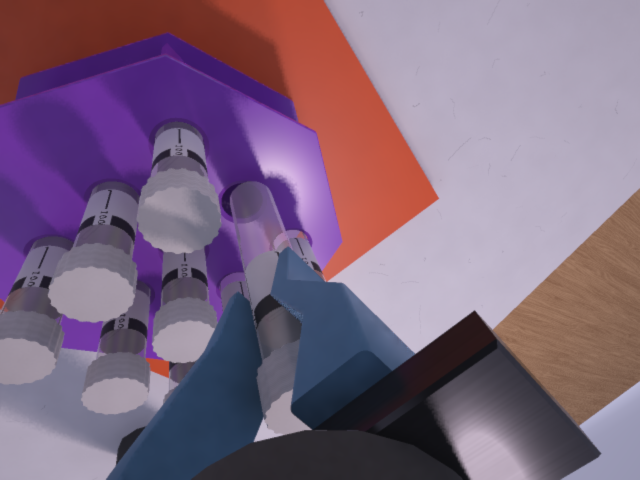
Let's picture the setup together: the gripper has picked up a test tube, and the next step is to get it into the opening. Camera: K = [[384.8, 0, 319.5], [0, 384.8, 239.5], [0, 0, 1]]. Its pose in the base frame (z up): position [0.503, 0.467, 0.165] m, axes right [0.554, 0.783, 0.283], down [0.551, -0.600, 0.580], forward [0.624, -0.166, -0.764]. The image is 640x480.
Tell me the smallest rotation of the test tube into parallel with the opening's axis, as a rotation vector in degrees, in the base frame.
[0, 0, 0]
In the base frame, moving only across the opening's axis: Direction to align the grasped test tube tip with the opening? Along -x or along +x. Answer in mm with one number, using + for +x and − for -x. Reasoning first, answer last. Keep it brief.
Move right ≈ -4.0 mm, along [0.48, 0.88, 0.00]
Move farther from the camera ≈ 5.1 mm, along [0.88, -0.48, 0.00]
x: -4.0 × 0.48 + 5.1 × 0.88 = 2.6 mm
=> 2.6
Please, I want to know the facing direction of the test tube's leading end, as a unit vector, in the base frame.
[0.00, 0.00, -1.00]
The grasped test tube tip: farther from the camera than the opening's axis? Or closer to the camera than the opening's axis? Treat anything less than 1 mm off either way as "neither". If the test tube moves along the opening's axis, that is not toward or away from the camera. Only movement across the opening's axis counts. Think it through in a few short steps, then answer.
Leading end at (251,199), opening at (242,202)
Gap along the axis ≈ 7.2 mm
Pushed straight in, it lands at (248,191)
Its miss has a component of 9.9 px closer to the camera
Scale that way ≈ 1.92 px/mm
Offset = 9.9 / 1.92 = 5.2 mm
=> Closer
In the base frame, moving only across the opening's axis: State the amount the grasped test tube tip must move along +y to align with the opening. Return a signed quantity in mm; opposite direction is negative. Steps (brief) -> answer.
Move right ≈ -4.0 mm, along [0.48, 0.88, 0.00]
Move farther from the camera ≈ 5.1 mm, along [0.88, -0.48, 0.00]
y: -4.0 × 0.88 + 5.1 × -0.48 = -6.0 mm
=> -6.0
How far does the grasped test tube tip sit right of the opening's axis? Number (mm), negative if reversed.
4.0
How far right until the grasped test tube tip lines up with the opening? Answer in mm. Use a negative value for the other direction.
-4.0
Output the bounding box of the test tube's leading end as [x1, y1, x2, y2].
[231, 182, 269, 215]
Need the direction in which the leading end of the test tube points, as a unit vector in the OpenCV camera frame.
[-0.28, -0.58, 0.76]
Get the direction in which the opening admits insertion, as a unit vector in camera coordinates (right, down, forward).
[-0.28, -0.58, 0.76]
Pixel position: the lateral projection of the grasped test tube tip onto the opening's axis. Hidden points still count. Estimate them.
(244,211)
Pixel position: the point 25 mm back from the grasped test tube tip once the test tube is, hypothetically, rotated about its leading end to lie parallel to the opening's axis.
(260,231)
